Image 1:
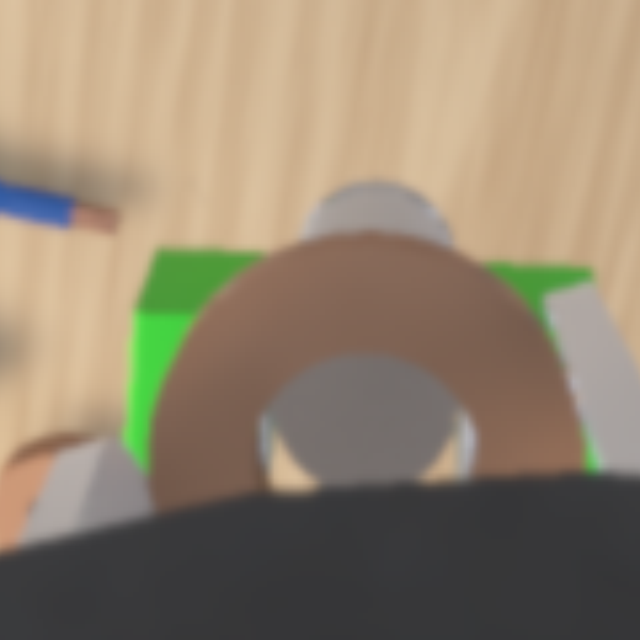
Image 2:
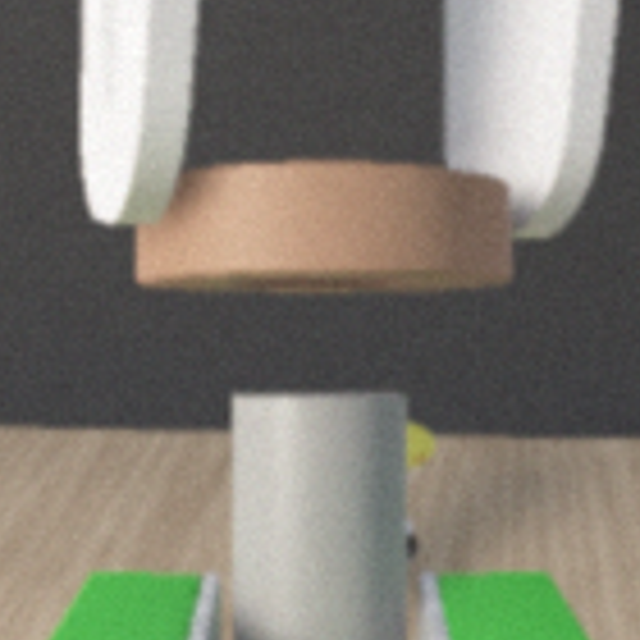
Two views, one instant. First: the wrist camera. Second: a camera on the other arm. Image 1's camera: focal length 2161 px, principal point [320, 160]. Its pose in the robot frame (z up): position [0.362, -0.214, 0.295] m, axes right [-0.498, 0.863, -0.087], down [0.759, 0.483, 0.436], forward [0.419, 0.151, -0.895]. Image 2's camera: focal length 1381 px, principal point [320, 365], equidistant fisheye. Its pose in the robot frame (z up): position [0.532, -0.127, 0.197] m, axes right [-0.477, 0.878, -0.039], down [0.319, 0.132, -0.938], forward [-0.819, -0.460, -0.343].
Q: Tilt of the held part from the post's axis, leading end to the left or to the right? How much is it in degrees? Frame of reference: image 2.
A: Right, 0.2°
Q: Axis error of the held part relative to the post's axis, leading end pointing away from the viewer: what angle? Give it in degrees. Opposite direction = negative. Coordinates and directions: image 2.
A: +0.1
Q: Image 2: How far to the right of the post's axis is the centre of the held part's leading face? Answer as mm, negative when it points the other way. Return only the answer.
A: +0.4
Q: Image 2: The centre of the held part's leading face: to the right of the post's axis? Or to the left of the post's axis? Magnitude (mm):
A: Right, 0.4 mm
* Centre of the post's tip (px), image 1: [364, 405]
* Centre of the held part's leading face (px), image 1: [367, 436]
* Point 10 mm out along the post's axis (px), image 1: [362, 437]
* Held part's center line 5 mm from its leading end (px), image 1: [366, 454]
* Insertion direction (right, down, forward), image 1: [0.04, -0.11, 0.99]
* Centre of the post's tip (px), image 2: [320, 395]
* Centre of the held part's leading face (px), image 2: [324, 283]
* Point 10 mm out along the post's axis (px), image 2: [320, 270]
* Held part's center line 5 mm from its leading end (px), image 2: [324, 221]
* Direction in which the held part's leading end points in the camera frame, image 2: [0.00, 1.00, 0.01]
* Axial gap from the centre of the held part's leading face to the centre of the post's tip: 8.9 mm
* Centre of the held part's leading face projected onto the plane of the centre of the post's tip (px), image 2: [324, 395]
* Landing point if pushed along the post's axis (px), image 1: [369, 408]
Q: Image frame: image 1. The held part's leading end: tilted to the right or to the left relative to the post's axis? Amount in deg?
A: Right, 0.2°
